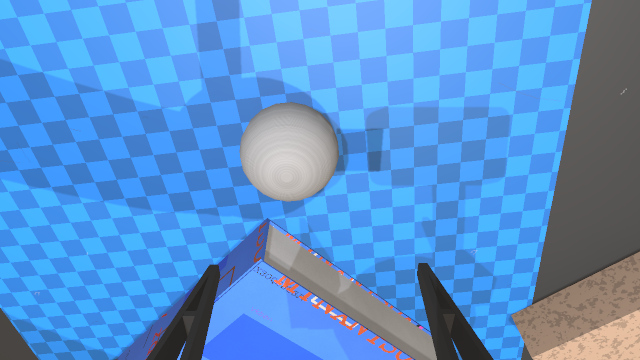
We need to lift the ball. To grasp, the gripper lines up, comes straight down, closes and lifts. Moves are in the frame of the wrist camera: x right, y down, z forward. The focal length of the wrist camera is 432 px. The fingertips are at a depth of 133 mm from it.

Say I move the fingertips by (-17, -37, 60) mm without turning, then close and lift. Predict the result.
It's held firmly, and lifts cleanly.

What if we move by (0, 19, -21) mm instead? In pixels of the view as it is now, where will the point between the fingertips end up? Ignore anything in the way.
(318, 359)

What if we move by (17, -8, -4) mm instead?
(376, 245)

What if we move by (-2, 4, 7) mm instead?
(311, 278)

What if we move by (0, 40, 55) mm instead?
(319, 334)
